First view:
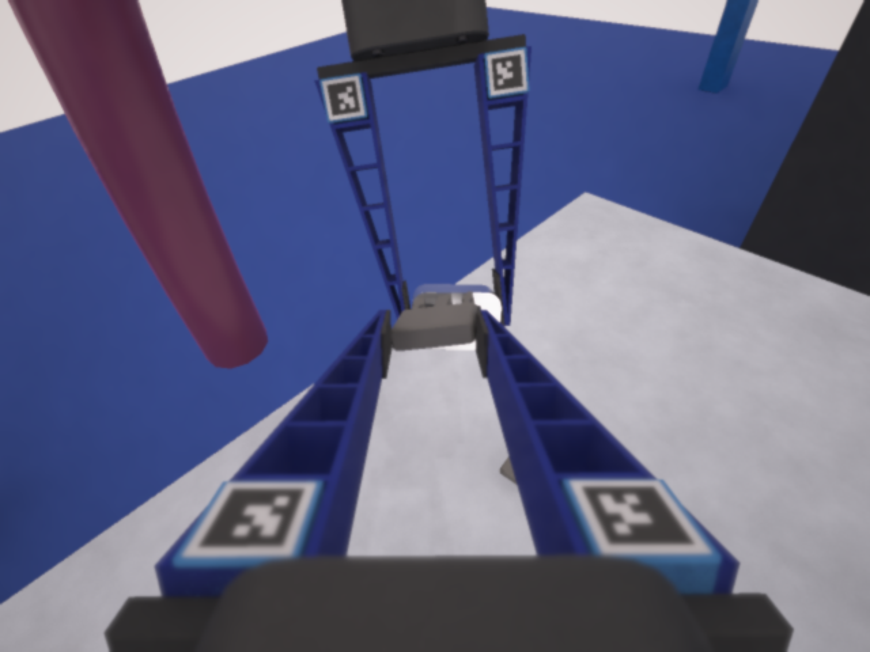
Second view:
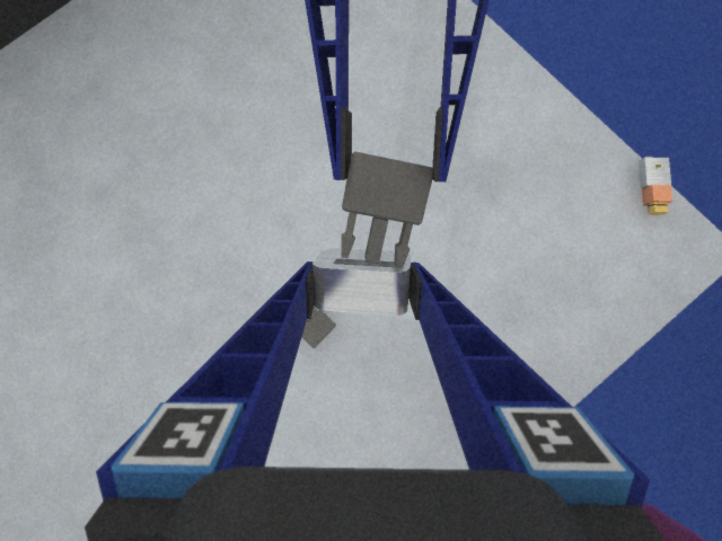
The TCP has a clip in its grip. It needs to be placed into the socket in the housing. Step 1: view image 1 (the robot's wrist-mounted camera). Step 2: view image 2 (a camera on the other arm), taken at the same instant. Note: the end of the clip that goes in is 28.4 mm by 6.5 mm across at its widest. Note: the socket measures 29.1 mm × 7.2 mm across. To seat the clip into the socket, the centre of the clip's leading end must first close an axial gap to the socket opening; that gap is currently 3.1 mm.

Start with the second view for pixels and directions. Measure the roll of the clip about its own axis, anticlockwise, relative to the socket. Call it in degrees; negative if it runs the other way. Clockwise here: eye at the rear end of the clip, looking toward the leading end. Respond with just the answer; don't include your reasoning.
+11

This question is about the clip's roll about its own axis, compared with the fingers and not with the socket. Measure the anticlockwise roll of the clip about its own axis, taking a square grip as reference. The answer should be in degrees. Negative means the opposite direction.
+11

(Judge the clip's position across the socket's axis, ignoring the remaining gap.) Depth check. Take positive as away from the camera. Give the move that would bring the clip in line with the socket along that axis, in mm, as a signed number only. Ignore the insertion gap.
+6.0

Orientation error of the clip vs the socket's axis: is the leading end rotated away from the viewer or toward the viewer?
toward

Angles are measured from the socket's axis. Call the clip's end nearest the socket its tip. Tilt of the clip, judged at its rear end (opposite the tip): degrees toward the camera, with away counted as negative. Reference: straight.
-5°

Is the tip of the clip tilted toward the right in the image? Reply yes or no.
no

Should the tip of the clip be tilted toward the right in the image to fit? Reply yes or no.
yes
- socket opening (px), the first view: (450, 311)
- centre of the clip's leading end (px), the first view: (446, 301)
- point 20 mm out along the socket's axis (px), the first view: (452, 323)
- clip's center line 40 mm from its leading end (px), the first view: (431, 335)
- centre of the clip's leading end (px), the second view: (371, 260)
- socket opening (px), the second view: (367, 263)
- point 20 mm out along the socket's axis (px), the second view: (368, 217)
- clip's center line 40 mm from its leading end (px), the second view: (392, 163)
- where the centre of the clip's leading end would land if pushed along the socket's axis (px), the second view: (371, 267)
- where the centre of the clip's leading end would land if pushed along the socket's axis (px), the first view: (445, 299)
